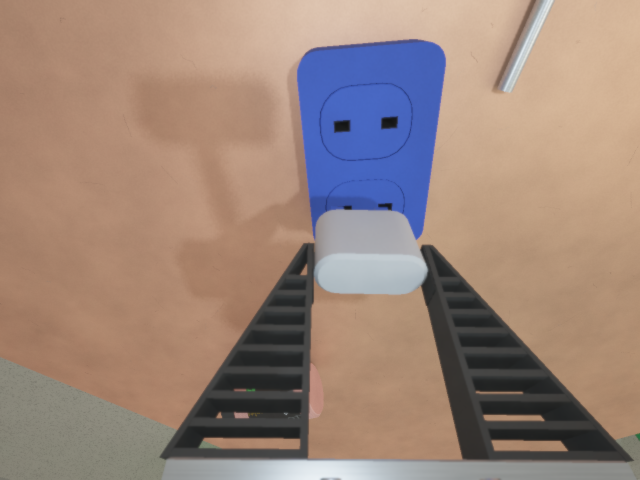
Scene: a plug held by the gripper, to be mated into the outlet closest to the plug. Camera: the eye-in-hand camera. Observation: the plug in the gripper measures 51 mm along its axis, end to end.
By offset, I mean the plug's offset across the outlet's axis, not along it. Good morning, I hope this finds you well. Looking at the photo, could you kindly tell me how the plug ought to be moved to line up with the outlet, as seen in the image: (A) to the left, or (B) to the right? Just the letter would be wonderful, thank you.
B
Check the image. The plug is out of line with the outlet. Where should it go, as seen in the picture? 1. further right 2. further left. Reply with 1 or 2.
1
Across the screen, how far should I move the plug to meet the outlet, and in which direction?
3.3 mm to the right
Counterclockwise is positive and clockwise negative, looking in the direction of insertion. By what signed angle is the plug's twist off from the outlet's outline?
-5°
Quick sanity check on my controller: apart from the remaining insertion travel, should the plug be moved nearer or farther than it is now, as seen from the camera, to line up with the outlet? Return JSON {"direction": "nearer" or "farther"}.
{"direction": "farther"}
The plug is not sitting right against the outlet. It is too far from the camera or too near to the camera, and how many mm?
Too near to the camera, by 7.0 mm.
